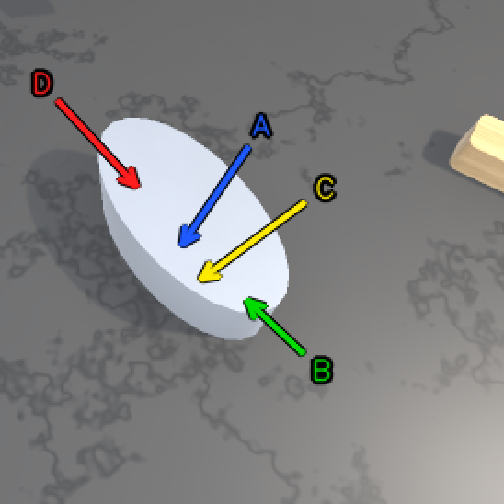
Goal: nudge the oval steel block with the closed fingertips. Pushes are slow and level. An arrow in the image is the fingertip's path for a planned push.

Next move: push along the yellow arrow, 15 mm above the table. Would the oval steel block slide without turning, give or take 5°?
No.
